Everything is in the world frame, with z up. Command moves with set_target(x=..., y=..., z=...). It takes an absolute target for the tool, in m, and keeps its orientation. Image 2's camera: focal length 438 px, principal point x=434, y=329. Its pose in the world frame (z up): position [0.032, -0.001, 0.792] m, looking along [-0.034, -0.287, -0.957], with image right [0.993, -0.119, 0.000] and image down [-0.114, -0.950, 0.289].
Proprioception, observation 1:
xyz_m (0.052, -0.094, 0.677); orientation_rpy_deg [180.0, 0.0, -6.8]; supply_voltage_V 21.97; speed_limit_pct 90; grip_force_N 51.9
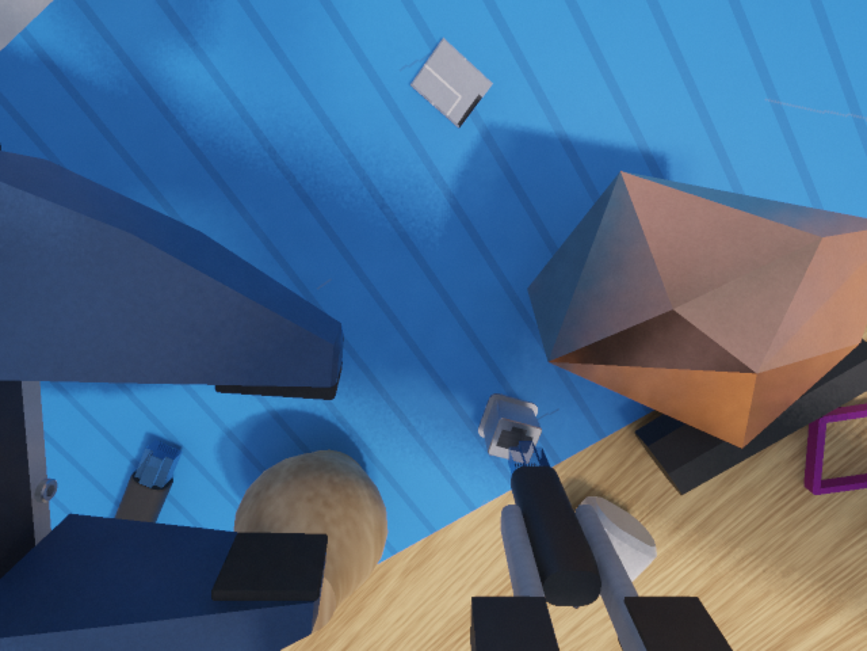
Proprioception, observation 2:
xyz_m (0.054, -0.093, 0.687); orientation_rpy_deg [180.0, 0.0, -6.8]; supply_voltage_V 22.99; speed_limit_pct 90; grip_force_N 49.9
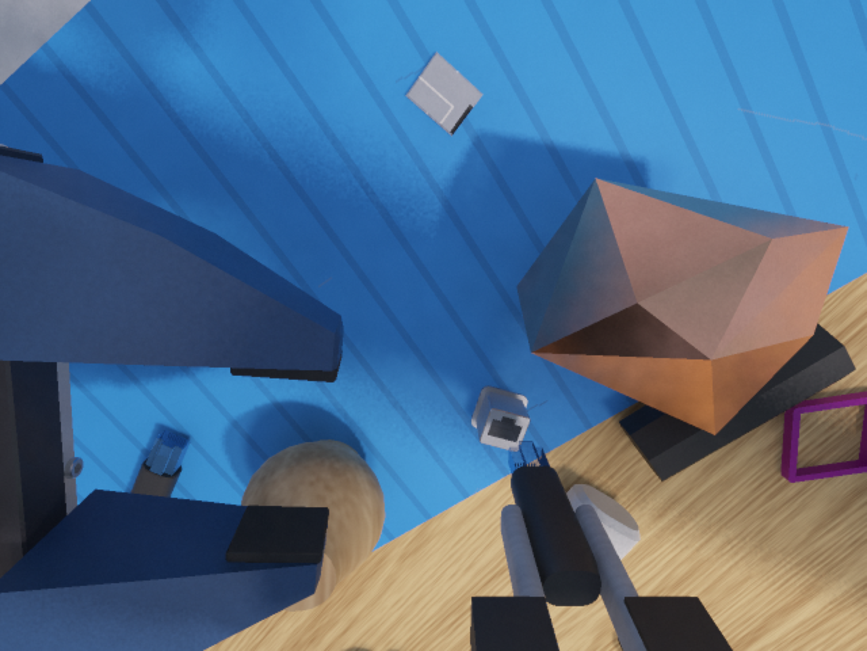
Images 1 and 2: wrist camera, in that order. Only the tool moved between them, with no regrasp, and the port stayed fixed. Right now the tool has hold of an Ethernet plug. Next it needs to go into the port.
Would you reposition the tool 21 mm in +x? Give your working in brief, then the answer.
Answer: Now at (0.054, -0.093, 0.687)
Move by (0.021, 0.000, 0.000)
x: 0.054 + 0.021 = 0.075
y: -0.093 + 0.000 = -0.093
z: 0.687 + 0.000 = 0.687
Final answer: set_target(x=0.075, y=-0.093, z=0.687)

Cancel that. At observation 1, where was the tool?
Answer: (0.052, -0.094, 0.677)
